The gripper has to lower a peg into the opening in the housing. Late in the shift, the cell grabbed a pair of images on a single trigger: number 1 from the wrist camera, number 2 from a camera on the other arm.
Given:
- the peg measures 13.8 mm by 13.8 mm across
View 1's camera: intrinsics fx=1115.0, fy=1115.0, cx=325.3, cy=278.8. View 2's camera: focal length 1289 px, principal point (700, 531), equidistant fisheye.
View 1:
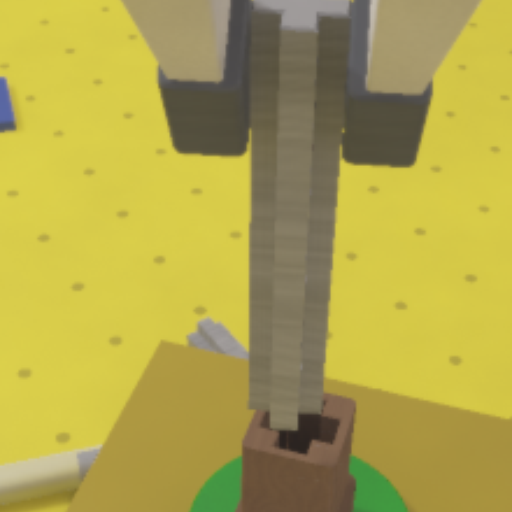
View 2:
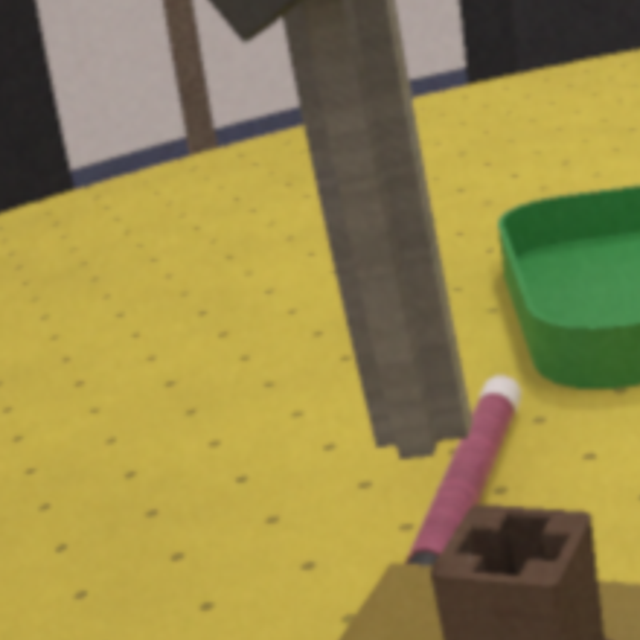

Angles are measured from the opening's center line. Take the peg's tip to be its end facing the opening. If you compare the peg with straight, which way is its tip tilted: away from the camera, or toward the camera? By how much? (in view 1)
Away from the camera, 2.8 degrees
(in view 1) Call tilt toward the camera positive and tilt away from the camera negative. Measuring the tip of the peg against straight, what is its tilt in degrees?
-2.8°
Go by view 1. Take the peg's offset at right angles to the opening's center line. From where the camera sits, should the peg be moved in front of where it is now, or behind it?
behind
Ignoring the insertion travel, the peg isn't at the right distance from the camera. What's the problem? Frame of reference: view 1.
It's too close to the camera.
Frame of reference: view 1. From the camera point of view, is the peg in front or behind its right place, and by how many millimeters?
In front, 11.1 mm
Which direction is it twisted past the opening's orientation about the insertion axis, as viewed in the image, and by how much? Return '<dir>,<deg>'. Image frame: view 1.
counterclockwise,12.7
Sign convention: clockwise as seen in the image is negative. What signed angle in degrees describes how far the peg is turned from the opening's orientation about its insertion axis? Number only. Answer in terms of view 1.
12.7
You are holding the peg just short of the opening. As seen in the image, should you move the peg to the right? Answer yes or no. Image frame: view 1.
Yes
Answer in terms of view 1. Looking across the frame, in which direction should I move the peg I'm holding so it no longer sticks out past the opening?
To the right.
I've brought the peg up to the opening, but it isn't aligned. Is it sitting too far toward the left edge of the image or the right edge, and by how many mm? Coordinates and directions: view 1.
The left edge, 3.2 mm
